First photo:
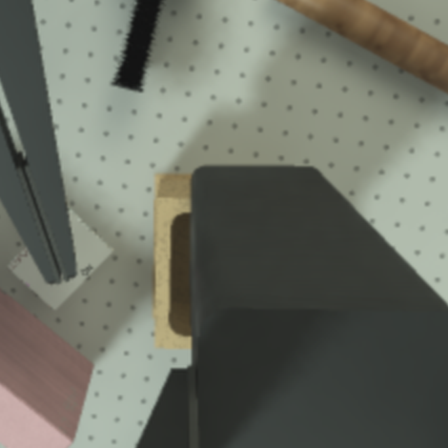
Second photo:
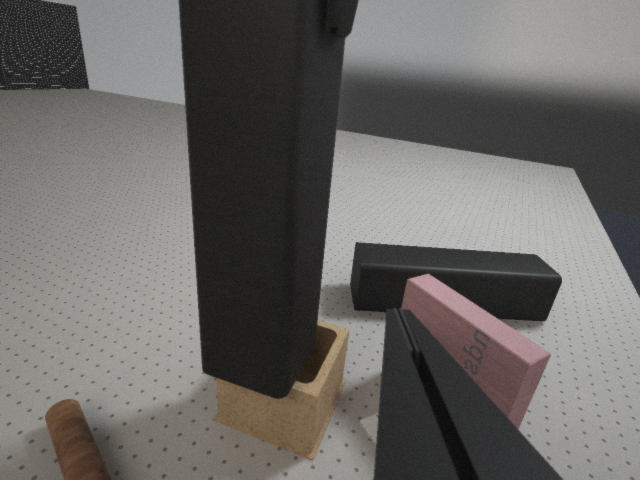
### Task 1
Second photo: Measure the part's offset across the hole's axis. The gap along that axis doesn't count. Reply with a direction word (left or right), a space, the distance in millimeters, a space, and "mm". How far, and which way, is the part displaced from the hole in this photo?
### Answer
left 12.3 mm
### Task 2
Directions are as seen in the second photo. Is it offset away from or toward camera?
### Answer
Toward
